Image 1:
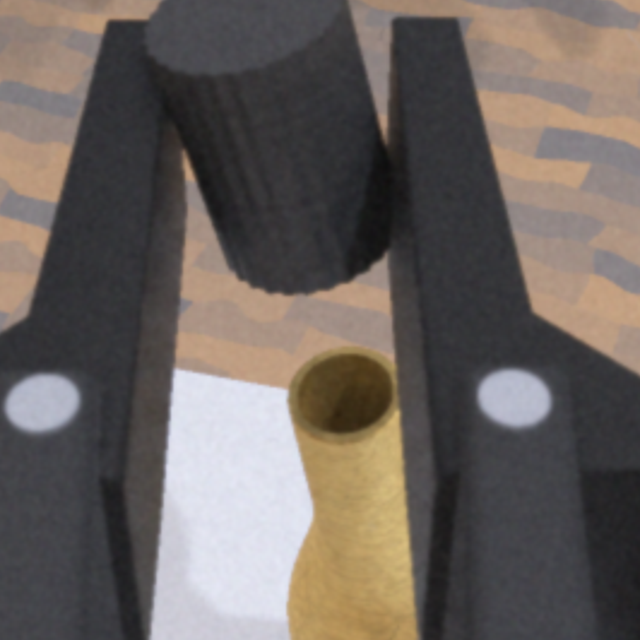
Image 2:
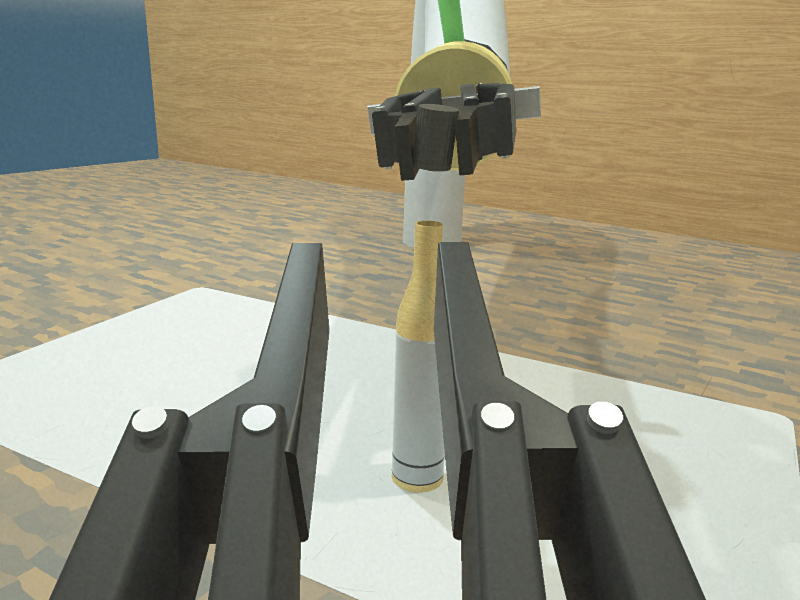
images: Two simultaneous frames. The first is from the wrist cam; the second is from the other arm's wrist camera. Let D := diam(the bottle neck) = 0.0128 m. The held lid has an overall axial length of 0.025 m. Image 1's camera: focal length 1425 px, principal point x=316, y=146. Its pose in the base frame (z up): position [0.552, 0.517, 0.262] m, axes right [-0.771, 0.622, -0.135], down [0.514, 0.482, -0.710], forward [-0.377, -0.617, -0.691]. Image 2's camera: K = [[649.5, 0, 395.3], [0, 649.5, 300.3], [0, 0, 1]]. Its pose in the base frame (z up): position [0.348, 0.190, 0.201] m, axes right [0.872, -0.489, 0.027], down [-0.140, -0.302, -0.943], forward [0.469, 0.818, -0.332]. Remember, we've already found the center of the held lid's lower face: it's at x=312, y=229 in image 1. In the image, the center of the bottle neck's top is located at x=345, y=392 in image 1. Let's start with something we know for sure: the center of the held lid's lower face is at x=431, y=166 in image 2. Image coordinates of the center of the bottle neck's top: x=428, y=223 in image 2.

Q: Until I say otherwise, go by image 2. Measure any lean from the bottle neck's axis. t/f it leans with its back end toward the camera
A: true

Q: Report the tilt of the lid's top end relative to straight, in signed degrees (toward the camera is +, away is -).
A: +6°
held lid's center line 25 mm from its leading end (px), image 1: x=244, y=15
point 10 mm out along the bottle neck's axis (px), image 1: x=333, y=335
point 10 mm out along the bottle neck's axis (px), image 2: x=429, y=201
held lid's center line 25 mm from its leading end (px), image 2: x=438, y=108
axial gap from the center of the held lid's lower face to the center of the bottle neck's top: 0.026 m
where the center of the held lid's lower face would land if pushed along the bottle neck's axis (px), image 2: x=428, y=223
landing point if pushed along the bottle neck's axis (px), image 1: x=345, y=390
